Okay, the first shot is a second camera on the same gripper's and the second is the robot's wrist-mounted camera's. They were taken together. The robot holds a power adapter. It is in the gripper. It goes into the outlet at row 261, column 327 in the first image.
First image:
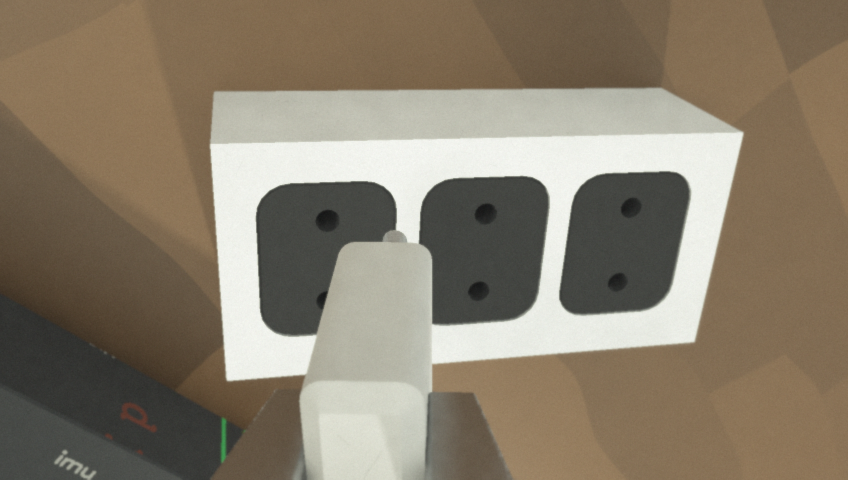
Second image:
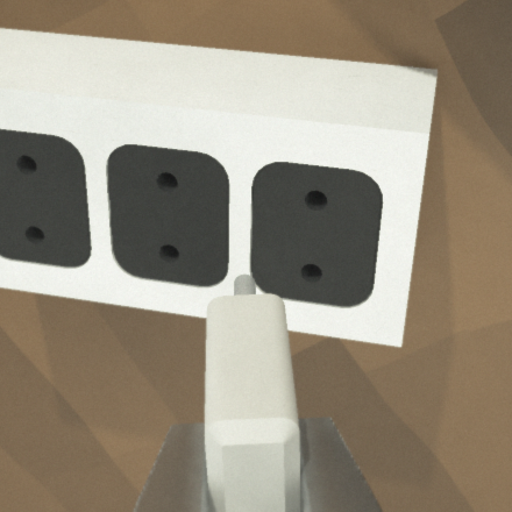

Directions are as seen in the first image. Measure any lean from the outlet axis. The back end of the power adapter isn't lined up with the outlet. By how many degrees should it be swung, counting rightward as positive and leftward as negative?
+14.2°

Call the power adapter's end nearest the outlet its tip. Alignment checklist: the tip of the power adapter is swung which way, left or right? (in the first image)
right

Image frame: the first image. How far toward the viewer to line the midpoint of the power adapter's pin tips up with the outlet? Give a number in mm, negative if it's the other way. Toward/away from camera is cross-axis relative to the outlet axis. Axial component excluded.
-4.1

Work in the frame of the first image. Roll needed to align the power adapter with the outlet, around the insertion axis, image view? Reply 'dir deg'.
cw 3.2
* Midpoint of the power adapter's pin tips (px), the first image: [396, 286]
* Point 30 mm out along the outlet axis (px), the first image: [346, 338]
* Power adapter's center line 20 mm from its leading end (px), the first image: [388, 349]
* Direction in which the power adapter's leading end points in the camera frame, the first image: [0.04, -0.46, 0.89]
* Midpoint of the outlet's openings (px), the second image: [313, 237]
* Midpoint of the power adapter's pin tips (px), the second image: [246, 320]
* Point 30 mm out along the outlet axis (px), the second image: [289, 313]
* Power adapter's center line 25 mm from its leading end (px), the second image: [249, 397]
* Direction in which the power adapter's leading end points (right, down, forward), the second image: [-0.03, -0.49, 0.87]
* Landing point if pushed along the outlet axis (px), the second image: [269, 258]
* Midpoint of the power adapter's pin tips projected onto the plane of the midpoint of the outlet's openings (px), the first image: [374, 229]
